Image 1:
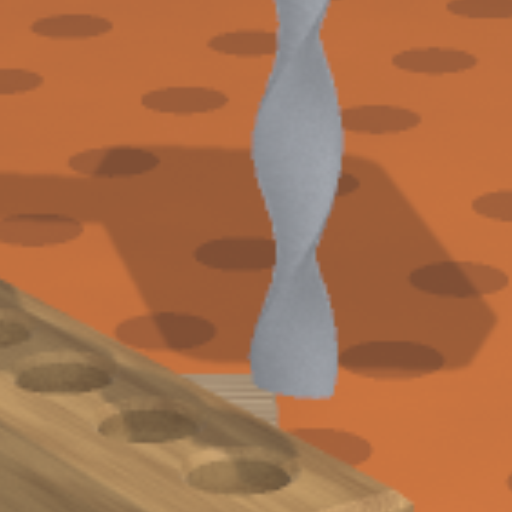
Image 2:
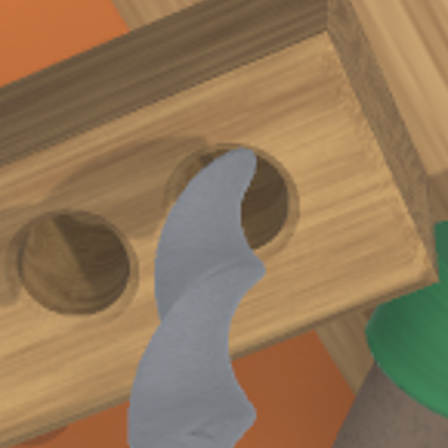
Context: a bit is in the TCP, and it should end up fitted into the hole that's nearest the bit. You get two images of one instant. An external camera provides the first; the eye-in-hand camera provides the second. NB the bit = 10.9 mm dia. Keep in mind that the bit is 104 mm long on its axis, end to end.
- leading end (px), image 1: (293, 388)
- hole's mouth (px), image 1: (238, 470)
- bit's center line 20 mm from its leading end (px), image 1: (295, 233)
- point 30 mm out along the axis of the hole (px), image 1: (240, 240)
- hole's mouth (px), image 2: (231, 206)
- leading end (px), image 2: (220, 187)
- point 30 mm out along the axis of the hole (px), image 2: (217, 335)
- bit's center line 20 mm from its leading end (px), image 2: (209, 273)
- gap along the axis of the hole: 10 mm
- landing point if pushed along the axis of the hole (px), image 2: (224, 149)
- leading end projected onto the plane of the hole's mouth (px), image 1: (291, 463)

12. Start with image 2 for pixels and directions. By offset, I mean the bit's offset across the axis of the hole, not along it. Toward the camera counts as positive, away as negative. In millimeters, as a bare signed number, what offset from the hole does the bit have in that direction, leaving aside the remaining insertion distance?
7

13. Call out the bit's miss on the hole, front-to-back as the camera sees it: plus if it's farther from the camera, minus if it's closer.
-7 mm

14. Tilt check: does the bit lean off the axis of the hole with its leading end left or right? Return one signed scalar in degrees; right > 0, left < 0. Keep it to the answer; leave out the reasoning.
0
